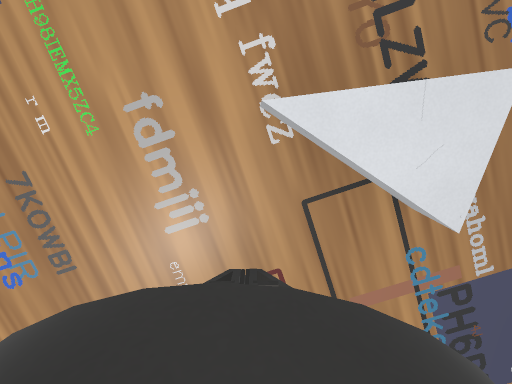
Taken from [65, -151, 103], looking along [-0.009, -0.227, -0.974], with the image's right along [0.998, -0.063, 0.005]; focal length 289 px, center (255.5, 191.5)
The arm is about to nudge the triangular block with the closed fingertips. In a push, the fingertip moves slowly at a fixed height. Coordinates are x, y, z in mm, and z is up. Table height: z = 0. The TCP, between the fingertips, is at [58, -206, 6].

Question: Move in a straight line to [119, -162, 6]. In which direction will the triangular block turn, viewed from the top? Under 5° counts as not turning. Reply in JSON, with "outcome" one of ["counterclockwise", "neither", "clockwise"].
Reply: {"outcome": "counterclockwise"}
